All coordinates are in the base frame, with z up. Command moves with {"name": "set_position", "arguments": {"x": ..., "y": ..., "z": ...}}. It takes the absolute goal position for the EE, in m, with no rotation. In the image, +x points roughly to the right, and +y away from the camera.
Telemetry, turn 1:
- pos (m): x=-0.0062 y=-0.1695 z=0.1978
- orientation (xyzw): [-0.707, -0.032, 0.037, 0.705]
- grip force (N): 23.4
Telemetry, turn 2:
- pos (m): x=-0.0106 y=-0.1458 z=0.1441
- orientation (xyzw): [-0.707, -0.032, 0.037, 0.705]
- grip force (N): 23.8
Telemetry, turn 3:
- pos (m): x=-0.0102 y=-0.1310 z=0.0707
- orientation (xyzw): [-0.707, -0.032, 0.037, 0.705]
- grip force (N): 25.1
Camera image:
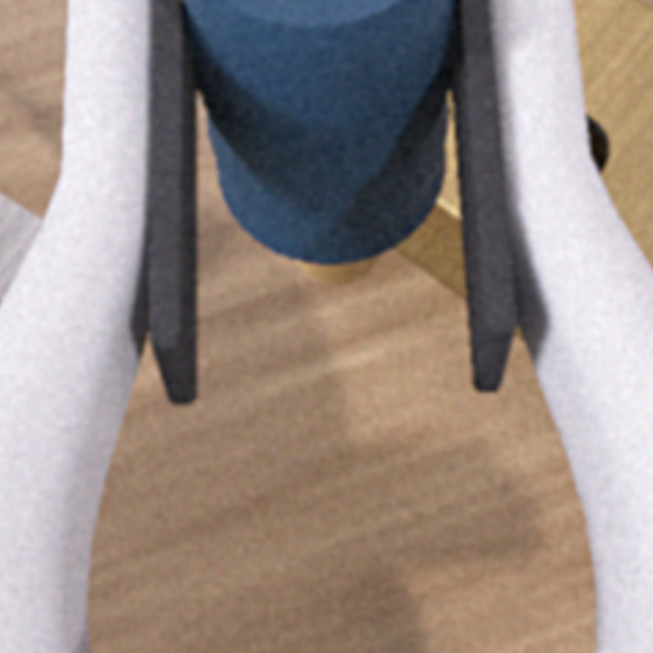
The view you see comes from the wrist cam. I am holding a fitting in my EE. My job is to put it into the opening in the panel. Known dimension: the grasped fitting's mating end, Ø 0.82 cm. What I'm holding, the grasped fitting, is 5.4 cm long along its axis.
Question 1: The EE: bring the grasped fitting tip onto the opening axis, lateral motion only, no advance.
{"name": "set_position", "arguments": {"x": 0.0118, "y": -0.1150, "z": 0.0707}}
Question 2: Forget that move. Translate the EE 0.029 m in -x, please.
{"name": "set_position", "arguments": {"x": -0.0392, "y": -0.1310, "z": 0.0707}}
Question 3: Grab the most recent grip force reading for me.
25.1 N
